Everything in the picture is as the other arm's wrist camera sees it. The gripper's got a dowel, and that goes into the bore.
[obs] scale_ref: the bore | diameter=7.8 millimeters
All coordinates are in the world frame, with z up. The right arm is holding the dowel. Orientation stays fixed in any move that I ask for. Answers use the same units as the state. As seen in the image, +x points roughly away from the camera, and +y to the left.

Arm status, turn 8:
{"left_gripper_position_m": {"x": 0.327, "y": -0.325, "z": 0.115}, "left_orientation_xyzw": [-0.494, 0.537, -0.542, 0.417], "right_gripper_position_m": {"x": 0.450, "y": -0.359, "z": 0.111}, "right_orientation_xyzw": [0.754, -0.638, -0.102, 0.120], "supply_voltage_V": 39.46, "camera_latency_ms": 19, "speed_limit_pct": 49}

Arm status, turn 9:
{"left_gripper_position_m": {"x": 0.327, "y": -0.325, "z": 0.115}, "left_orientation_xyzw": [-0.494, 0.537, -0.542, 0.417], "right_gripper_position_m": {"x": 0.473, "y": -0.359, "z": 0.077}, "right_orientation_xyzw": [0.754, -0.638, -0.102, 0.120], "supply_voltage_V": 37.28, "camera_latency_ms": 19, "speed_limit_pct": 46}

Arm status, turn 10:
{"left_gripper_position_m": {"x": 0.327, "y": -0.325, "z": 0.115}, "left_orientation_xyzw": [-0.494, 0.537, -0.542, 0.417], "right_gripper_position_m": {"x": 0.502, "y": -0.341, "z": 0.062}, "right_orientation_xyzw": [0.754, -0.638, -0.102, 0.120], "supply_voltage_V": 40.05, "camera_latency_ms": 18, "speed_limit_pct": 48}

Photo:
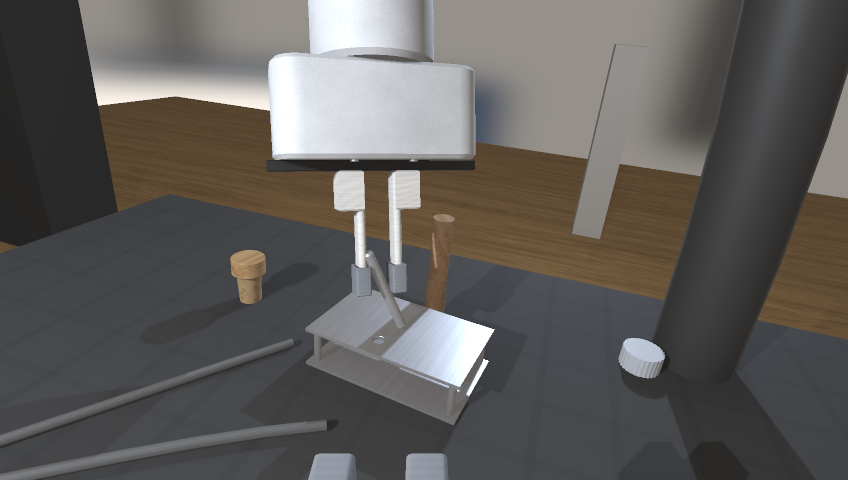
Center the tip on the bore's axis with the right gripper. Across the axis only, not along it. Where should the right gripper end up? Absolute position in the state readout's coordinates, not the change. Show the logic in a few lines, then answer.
Now at {"x": 0.502, "y": -0.341, "z": 0.062}
Move by {"x": -0.008, "y": 0.016, "z": 0.000}
x: 0.502 - 0.008 = 0.494
y: -0.341 + 0.016 = -0.325
z: 0.062 + 0.000 = 0.062
=> {"x": 0.494, "y": -0.325, "z": 0.062}

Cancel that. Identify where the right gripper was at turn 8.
{"x": 0.450, "y": -0.359, "z": 0.111}

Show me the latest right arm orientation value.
[0.754, -0.638, -0.102, 0.120]

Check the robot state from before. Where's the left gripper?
{"x": 0.327, "y": -0.325, "z": 0.115}
